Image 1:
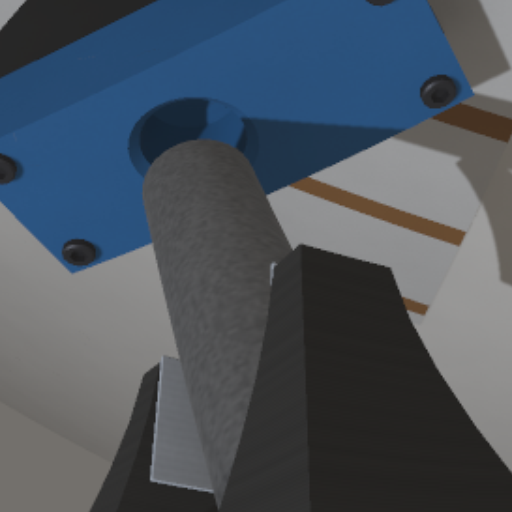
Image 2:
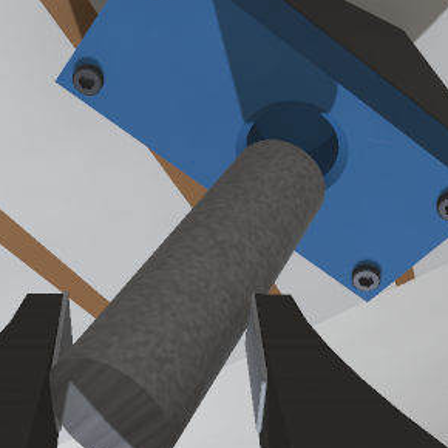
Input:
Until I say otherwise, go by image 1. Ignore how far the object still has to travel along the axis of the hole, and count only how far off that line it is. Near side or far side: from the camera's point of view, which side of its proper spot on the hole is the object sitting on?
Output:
Near side
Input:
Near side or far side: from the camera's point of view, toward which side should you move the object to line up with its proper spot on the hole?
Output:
Far side
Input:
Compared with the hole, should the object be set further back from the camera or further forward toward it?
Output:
Further back
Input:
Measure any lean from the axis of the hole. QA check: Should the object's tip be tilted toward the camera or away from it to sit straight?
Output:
The tip should be tilted 13.1° toward the camera.
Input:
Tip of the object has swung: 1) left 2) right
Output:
1
